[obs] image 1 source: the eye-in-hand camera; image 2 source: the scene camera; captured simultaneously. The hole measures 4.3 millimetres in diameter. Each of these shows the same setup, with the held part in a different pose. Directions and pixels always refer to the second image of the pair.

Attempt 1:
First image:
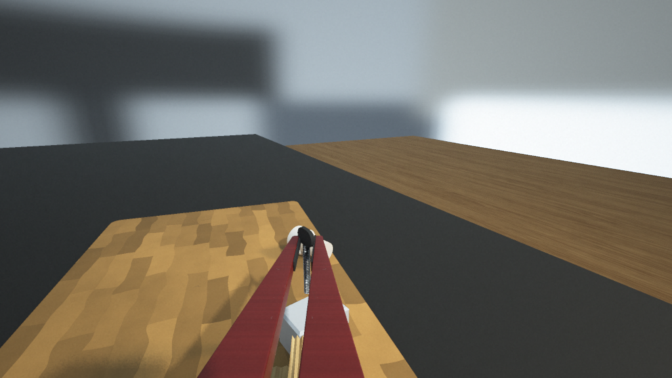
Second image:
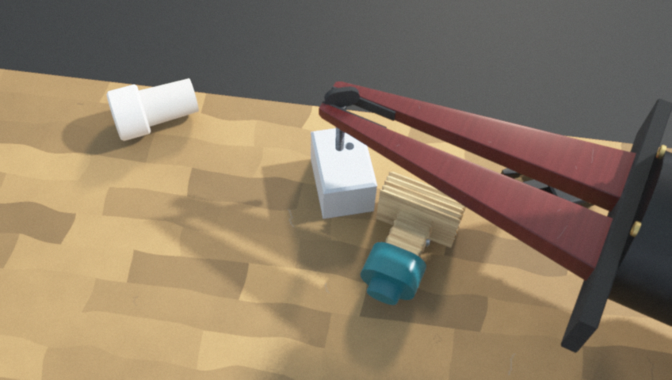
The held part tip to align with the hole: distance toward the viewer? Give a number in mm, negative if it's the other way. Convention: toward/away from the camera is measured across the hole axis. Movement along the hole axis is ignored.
-8.6
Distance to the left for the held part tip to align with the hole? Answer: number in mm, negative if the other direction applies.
-4.2
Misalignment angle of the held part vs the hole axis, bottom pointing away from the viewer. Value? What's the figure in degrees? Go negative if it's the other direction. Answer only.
0

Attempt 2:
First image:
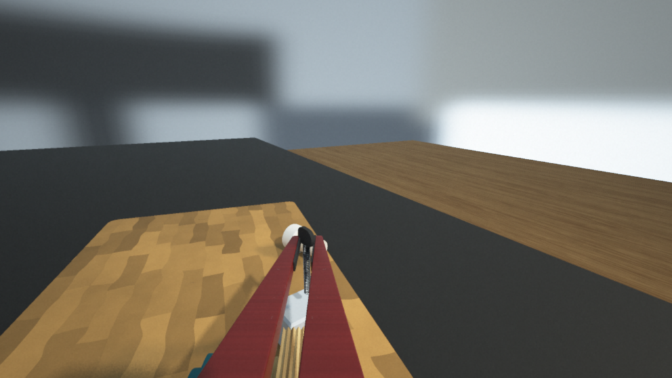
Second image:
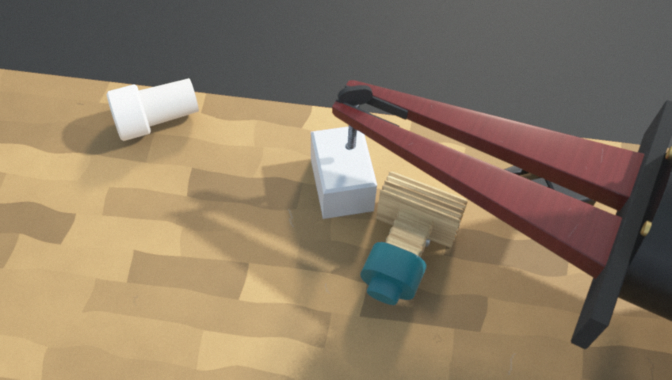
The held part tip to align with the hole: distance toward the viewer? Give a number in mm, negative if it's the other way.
-5.7
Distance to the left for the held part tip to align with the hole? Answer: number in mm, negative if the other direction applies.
0.9
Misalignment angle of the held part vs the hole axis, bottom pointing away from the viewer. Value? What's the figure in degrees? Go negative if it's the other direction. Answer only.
0

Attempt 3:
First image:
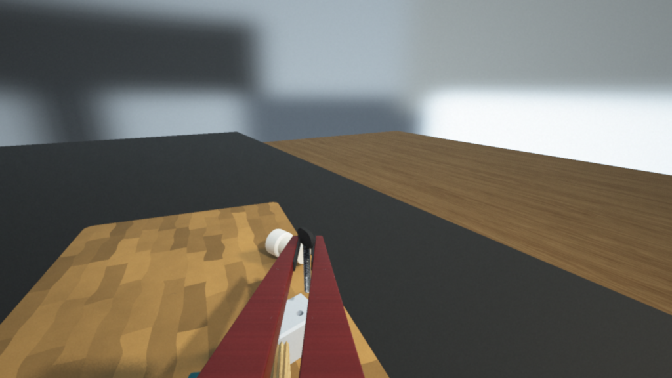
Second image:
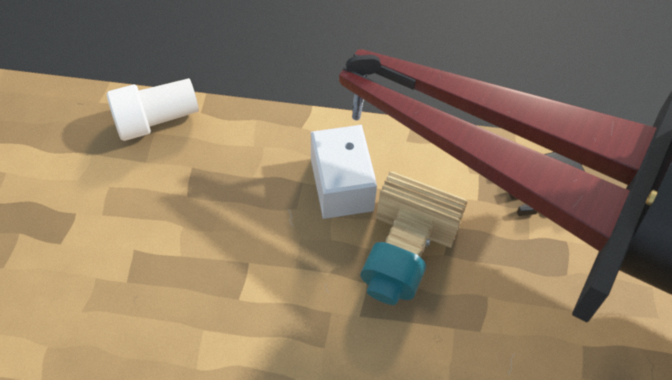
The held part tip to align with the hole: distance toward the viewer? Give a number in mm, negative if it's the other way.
4.4
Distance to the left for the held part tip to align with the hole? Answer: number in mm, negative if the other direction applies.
2.0
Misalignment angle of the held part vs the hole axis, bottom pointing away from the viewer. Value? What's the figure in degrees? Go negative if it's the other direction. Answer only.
1
